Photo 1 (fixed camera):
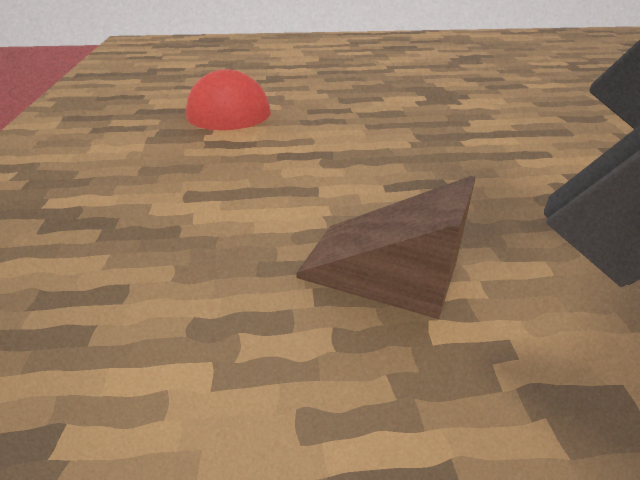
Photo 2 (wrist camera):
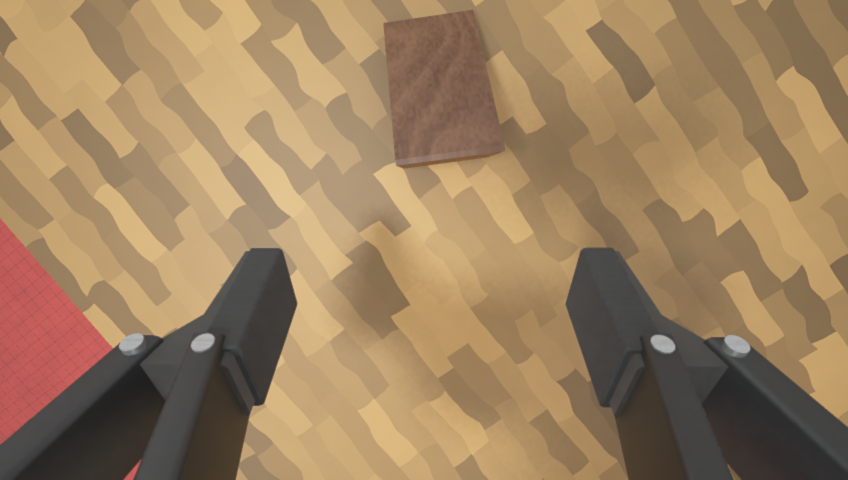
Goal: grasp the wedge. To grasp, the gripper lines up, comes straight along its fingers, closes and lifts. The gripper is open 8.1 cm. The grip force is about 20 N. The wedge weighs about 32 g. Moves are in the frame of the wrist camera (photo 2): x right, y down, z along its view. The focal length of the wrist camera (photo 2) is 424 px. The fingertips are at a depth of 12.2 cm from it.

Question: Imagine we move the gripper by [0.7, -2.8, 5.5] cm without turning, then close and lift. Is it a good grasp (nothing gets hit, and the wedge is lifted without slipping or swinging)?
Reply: No

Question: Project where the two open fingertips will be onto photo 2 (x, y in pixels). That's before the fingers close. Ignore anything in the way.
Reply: [348, 198] and [541, 197]
